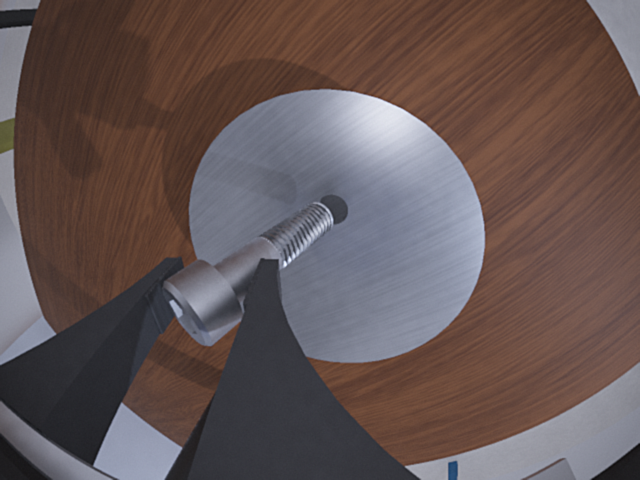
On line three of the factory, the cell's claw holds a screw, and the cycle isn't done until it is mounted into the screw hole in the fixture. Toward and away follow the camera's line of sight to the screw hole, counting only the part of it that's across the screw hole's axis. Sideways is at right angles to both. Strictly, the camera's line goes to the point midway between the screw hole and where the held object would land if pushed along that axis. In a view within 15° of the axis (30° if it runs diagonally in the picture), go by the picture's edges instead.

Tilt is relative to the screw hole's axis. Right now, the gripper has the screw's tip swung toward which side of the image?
Right

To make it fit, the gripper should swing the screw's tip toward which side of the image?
Left

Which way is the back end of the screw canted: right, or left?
It's canted left.

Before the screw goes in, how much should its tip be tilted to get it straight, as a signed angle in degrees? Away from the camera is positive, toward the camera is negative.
+14°

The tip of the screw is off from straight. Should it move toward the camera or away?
away

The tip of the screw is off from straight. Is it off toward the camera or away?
toward

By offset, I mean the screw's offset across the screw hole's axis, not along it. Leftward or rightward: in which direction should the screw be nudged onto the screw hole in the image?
Rightward
